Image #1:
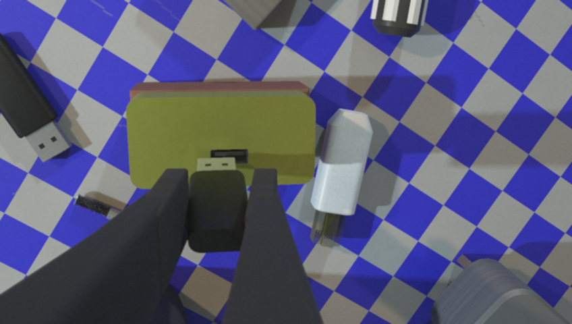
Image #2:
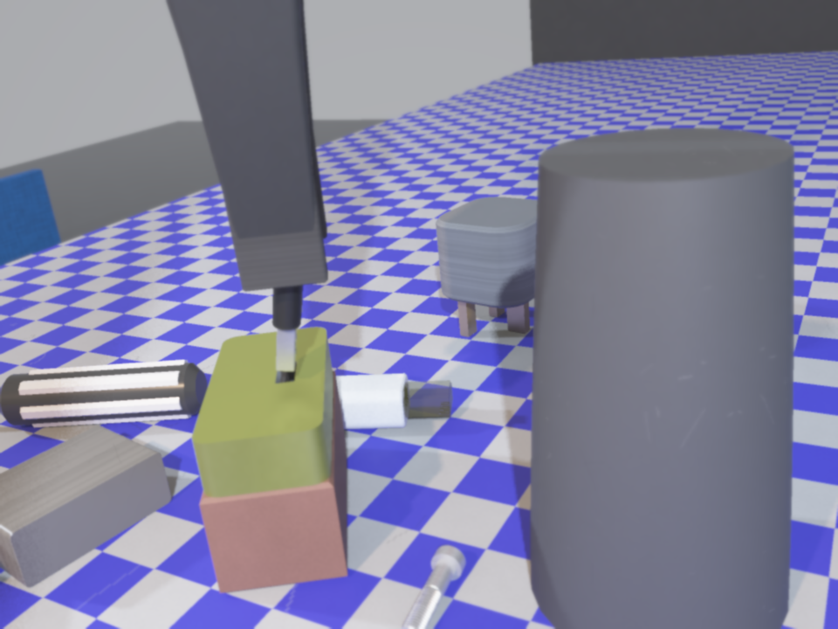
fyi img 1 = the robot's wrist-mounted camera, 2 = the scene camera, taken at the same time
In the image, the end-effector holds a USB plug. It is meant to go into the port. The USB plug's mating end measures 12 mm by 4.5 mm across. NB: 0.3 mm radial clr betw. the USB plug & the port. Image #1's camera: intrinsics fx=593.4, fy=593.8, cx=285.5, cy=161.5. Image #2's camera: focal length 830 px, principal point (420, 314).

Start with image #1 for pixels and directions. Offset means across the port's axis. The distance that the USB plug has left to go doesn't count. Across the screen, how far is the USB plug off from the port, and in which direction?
4.5 mm to the left

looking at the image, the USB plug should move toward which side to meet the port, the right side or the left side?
the right side

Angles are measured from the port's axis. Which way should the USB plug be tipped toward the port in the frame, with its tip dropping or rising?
dropping

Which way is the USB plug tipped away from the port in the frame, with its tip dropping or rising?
rising

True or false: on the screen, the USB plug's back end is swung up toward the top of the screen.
False

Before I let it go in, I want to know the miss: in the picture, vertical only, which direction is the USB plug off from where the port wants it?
Down

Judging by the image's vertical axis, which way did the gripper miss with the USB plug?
Down
